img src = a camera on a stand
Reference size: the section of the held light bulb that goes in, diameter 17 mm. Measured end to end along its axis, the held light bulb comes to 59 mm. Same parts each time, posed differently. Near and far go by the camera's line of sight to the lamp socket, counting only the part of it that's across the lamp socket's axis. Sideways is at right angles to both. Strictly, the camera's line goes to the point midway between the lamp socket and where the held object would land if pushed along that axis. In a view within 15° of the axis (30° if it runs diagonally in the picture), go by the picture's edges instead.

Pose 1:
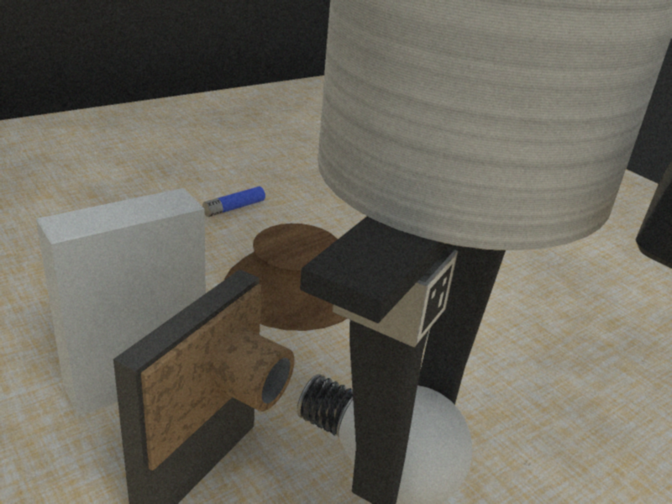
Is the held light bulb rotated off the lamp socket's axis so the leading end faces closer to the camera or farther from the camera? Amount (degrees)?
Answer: 0°
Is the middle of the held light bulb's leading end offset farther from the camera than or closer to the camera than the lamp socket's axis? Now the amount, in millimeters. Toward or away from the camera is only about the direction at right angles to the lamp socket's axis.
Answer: closer, 3.9 mm
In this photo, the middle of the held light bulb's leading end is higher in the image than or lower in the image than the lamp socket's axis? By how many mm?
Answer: higher, 0.6 mm
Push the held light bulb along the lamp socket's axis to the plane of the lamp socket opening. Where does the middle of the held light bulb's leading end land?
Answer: (273, 377)

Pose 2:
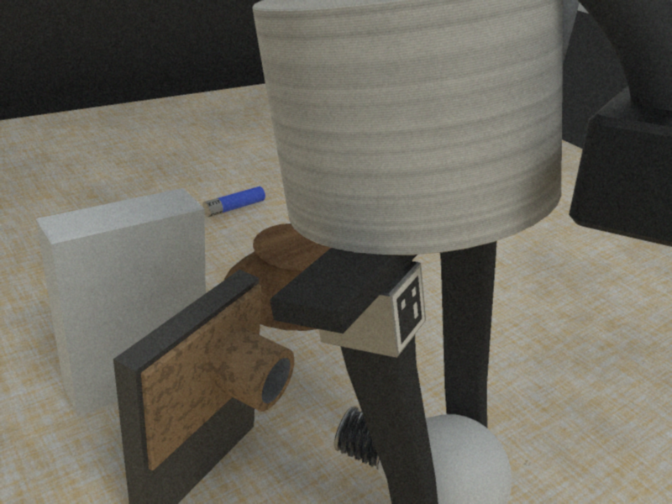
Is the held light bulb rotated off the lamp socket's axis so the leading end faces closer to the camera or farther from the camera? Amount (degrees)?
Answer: closer, 2°
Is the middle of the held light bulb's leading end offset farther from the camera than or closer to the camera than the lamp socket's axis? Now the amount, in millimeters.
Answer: farther, 4.4 mm
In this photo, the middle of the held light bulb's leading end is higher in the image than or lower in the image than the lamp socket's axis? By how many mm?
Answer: lower, 3.9 mm
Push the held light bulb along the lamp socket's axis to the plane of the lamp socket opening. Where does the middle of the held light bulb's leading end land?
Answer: (275, 392)
